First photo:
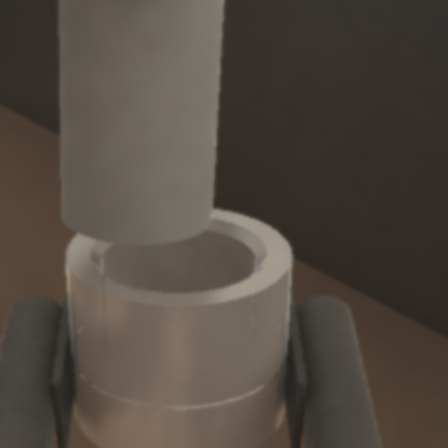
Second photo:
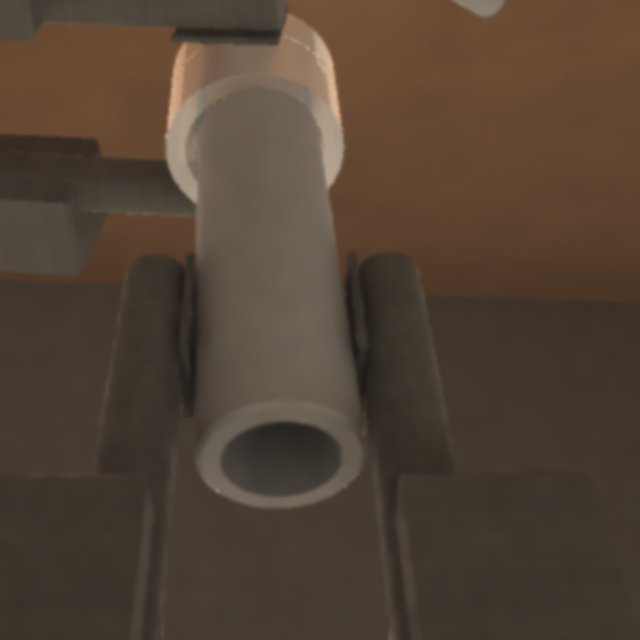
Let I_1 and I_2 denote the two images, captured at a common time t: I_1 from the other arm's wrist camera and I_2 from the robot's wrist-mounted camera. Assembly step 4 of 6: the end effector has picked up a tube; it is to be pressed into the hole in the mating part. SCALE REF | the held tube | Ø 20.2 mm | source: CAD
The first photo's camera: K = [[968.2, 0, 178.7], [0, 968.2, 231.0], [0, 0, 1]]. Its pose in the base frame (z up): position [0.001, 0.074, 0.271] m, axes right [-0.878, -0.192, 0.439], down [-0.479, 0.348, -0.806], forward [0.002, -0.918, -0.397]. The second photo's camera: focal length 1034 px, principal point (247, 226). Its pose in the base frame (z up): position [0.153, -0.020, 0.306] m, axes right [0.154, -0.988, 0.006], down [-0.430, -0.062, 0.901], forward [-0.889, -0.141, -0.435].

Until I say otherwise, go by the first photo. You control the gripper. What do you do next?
Swing the tube's rear end 2° left, pivoting on its tip. Shift the tube 5.6 mm right and 1.0 mm towards the camera. Then push it straight in.

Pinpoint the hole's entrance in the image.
(178, 251)

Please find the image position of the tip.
(137, 214)

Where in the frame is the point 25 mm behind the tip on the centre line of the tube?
(140, 28)

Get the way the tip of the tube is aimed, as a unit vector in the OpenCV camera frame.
[-0.04, 0.92, 0.39]

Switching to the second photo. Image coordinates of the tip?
(258, 140)

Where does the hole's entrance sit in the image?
(254, 151)

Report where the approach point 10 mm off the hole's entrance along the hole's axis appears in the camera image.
(255, 185)

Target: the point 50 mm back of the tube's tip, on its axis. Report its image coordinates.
(274, 365)

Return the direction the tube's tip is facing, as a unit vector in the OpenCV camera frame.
[-0.03, -0.64, 0.76]

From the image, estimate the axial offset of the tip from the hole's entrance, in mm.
5.1 mm

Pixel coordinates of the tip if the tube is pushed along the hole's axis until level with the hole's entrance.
(258, 123)

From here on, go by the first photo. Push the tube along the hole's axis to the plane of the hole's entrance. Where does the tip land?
(137, 248)

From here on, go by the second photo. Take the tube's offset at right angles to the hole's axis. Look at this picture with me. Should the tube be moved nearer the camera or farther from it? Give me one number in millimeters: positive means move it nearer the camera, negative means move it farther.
-5.6 mm

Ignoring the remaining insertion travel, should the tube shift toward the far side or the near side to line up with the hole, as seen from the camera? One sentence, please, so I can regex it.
It should shift toward the far side.
